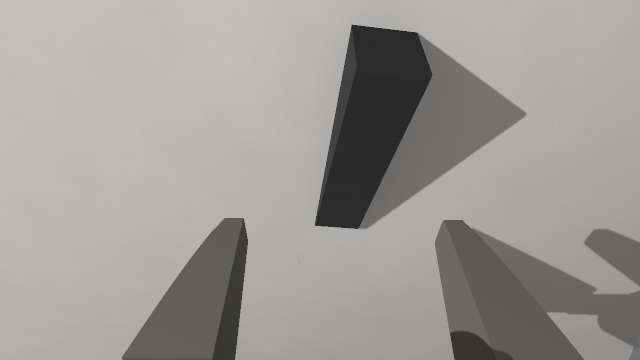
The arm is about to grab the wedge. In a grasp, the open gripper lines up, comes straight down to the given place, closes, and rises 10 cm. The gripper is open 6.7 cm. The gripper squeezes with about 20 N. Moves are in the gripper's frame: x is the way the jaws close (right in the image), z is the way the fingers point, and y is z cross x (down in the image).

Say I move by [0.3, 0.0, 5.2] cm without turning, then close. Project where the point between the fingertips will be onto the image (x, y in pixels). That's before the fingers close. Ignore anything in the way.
[345, 133]

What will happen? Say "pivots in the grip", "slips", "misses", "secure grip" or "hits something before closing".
secure grip

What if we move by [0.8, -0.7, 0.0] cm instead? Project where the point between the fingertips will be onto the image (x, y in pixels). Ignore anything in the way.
[366, 217]

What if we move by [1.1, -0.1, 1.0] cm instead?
[371, 206]

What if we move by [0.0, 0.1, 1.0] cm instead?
[341, 210]
